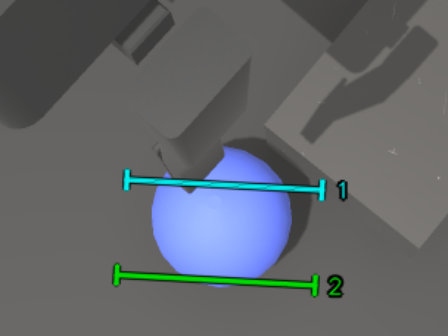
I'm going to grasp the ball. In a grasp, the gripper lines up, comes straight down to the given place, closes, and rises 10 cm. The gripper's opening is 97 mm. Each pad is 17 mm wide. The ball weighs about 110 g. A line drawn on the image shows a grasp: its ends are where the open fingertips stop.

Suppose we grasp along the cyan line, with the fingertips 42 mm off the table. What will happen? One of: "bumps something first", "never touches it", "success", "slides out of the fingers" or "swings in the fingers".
success
